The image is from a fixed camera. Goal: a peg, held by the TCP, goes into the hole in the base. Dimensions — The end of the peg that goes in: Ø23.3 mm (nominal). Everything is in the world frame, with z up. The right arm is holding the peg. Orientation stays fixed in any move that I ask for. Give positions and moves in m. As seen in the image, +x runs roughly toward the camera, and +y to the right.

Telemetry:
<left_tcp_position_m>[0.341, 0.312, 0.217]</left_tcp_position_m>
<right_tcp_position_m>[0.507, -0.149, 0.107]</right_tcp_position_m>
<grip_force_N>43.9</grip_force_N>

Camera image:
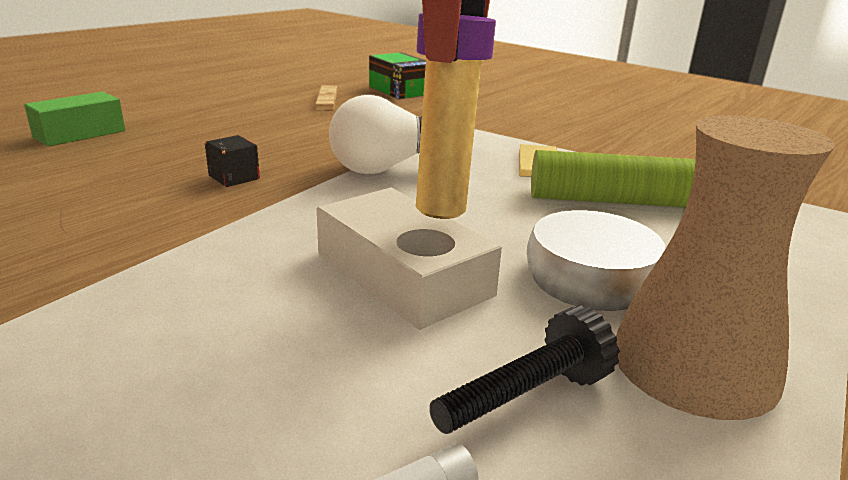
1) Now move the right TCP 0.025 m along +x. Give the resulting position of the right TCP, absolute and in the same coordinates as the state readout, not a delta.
[0.532, -0.149, 0.107]
